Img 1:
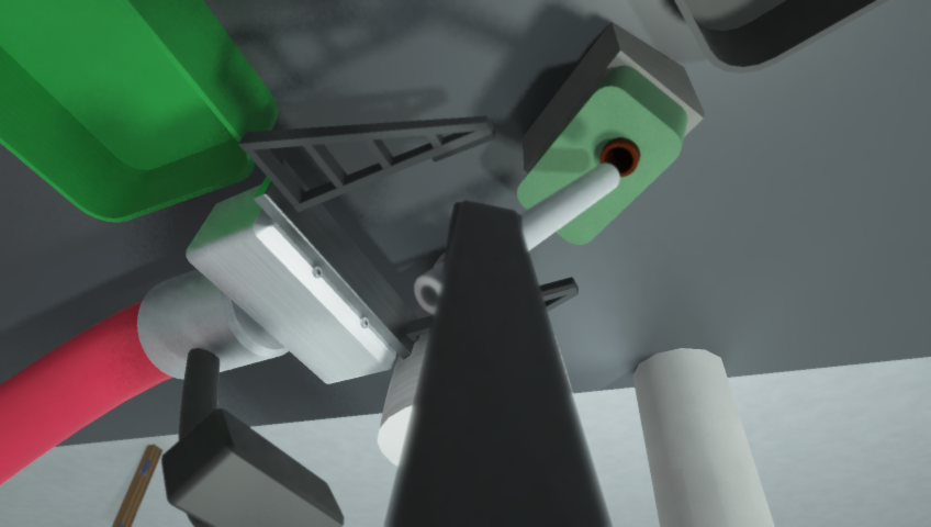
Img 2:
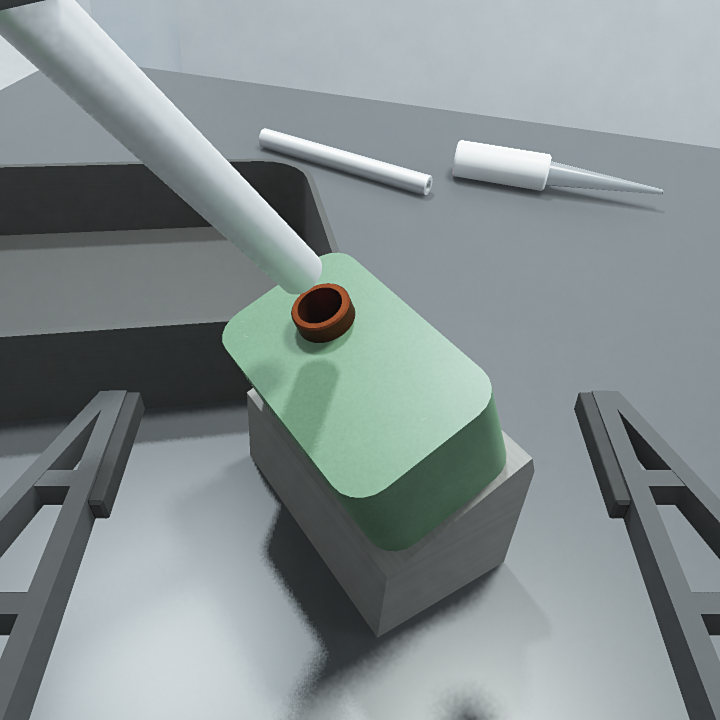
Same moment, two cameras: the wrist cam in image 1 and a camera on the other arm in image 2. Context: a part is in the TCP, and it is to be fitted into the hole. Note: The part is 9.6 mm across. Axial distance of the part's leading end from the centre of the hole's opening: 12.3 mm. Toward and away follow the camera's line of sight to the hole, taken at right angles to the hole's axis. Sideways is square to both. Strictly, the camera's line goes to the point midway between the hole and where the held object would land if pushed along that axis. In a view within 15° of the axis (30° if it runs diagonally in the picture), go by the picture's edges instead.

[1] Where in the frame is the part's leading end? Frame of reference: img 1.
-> [606, 177]
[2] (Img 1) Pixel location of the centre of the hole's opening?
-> [618, 160]
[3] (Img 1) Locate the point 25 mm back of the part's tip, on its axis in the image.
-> [572, 199]
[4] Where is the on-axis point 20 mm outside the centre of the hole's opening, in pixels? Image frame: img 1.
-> [607, 184]
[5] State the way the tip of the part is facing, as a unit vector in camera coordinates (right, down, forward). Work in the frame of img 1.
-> [0.59, -0.39, 0.71]
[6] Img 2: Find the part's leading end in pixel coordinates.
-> [301, 273]
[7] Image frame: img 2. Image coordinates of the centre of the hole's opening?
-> [319, 305]
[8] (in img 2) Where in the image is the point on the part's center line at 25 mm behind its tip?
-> [227, 202]
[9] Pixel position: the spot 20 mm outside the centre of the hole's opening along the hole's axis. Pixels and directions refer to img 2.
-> [287, 238]
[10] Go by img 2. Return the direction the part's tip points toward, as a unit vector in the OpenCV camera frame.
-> [0.44, 0.39, 0.81]
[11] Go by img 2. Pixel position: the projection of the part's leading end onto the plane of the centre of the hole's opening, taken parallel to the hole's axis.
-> [320, 312]
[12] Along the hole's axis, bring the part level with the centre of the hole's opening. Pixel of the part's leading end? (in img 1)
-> [612, 162]
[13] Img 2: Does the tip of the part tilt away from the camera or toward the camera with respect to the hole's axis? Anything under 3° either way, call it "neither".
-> away
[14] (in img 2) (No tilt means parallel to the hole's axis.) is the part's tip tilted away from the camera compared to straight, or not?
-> yes
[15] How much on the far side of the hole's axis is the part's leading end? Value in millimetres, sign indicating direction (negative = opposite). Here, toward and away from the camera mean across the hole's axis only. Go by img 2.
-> -2
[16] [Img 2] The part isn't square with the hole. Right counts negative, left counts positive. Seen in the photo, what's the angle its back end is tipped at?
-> 14°
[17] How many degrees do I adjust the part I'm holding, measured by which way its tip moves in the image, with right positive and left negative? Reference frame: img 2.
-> -14°
